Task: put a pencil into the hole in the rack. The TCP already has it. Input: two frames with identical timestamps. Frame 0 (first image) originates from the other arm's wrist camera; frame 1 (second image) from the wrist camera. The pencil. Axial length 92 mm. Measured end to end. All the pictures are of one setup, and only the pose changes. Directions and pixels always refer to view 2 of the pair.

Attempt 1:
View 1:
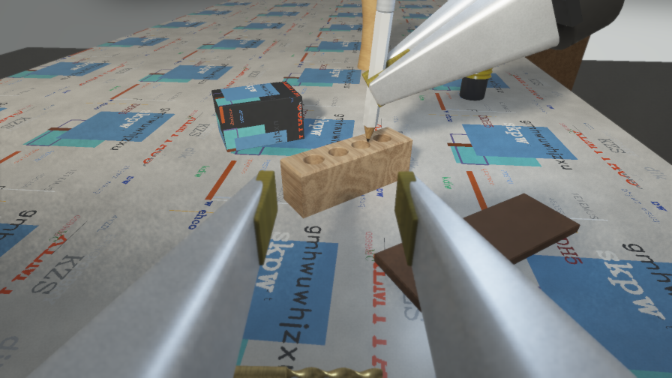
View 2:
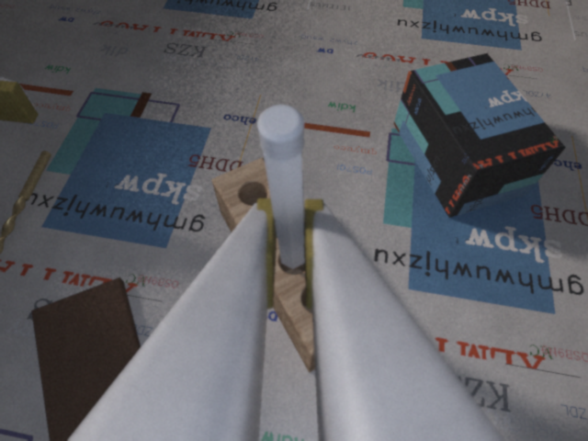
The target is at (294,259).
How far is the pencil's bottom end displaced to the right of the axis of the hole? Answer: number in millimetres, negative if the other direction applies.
-0.1
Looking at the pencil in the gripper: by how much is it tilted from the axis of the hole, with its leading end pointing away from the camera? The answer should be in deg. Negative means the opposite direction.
3.9
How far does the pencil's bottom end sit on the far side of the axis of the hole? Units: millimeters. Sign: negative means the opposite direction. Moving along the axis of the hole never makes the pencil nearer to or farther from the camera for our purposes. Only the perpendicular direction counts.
-4.9
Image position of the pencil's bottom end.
(294,268)
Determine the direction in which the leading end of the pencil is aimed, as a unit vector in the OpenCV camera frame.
[0.03, 0.45, 0.89]

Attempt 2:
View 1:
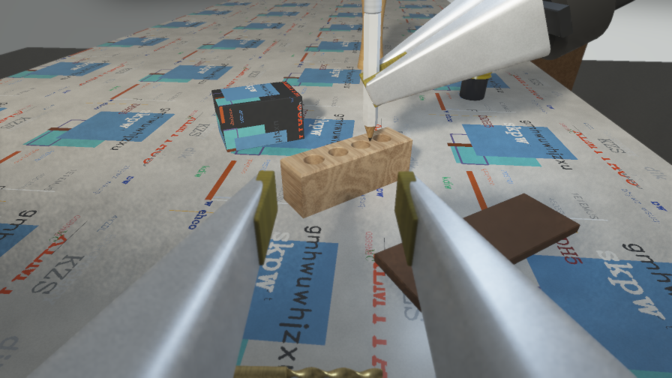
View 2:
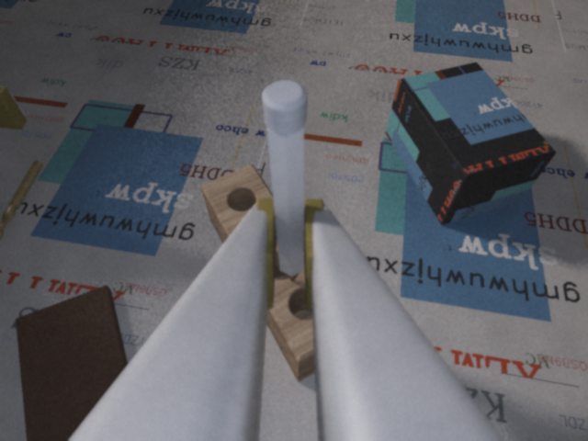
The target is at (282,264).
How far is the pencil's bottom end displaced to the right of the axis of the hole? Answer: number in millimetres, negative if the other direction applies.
4.0
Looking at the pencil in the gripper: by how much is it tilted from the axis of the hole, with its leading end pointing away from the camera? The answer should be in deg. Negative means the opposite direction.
-1.8
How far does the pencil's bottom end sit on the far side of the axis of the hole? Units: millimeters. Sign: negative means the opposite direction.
-7.4
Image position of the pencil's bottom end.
(292,280)
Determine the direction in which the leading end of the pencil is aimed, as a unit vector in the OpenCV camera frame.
[0.02, 0.58, 0.82]

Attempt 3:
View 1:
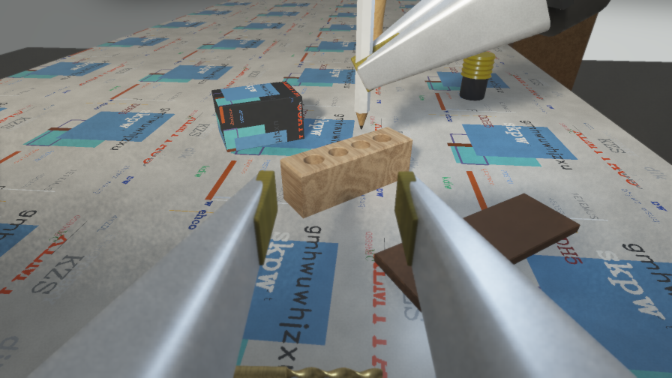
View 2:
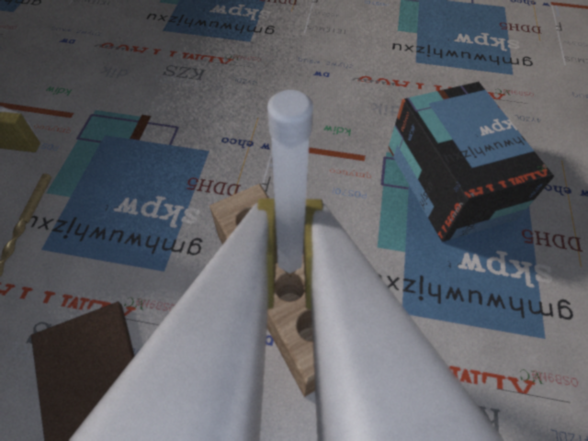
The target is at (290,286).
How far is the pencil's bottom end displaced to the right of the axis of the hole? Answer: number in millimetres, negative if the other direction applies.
0.0
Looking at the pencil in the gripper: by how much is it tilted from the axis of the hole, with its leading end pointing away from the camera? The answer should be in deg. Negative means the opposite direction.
0.0
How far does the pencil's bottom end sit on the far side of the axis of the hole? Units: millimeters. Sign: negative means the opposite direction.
0.0
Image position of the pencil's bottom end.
(290,275)
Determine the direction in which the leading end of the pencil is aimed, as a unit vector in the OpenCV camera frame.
[-0.01, 0.52, 0.85]

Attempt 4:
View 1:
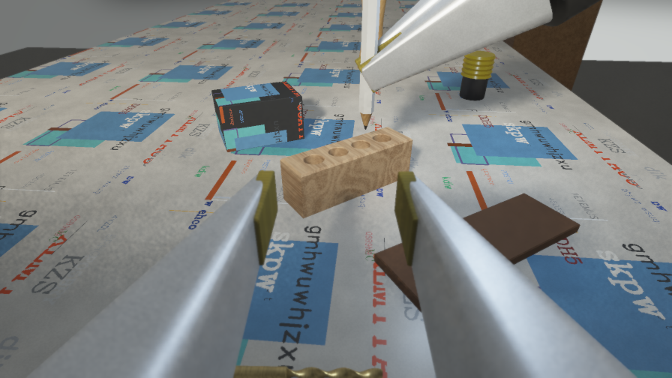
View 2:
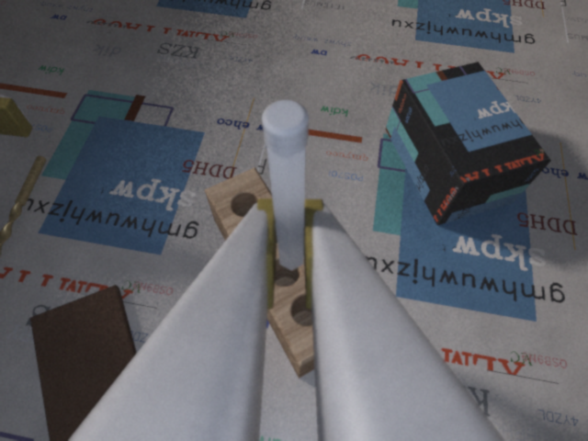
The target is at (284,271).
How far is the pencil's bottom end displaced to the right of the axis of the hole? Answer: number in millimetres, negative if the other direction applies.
3.1
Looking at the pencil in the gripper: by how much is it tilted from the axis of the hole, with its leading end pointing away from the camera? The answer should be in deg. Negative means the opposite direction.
0.0
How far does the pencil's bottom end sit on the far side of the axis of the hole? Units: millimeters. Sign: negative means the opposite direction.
-3.5
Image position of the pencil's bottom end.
(292,270)
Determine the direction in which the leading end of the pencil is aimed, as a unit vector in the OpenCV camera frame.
[0.01, 0.47, 0.88]

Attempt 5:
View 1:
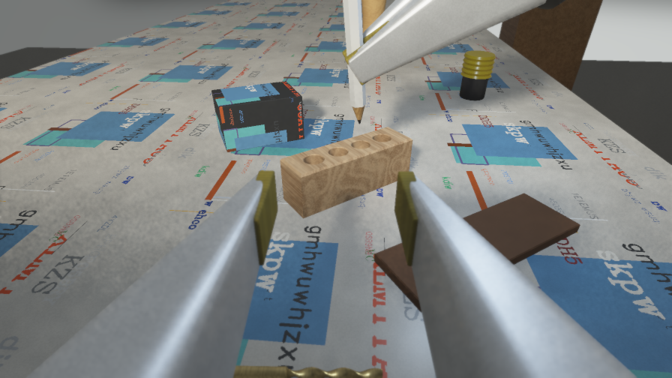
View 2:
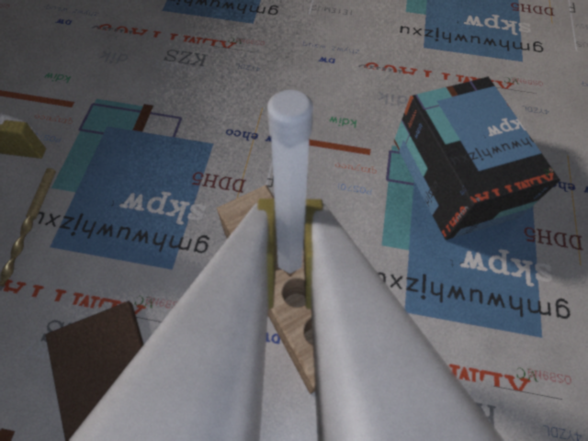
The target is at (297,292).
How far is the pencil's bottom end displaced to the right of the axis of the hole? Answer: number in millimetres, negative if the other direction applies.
-3.4
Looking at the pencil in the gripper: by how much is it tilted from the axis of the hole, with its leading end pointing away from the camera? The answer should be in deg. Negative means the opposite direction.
-5.2
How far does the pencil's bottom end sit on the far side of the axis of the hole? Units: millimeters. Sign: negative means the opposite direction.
1.7
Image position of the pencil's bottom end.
(290,275)
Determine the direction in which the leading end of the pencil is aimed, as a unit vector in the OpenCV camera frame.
[-0.01, 0.52, 0.85]
